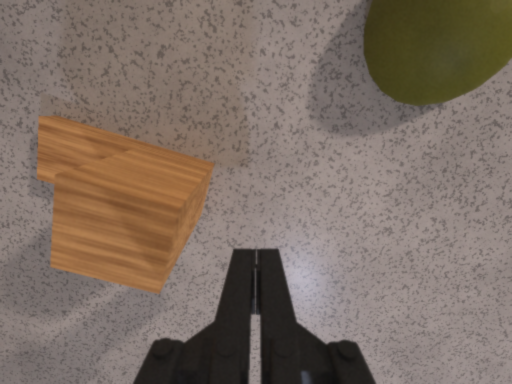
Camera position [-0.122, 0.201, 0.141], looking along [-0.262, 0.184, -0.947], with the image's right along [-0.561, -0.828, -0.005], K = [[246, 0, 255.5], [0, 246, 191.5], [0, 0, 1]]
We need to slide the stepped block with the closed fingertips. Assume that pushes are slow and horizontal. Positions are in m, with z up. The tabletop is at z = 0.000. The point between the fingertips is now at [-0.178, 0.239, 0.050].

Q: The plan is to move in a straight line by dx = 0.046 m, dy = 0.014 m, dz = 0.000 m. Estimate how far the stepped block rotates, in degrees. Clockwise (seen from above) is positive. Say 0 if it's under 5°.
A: -17

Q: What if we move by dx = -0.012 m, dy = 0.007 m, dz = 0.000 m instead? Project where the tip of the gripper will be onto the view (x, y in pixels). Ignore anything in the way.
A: [257, 295]

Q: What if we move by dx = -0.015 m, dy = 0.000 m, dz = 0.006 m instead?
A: [275, 302]

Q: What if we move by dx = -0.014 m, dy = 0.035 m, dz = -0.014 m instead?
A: [216, 302]

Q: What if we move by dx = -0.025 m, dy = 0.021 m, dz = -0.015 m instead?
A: [250, 303]

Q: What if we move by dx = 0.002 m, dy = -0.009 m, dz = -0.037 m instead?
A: [267, 219]

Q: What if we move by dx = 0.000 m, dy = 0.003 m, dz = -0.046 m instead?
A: [252, 226]

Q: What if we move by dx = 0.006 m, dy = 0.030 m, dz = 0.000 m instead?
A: [193, 292]
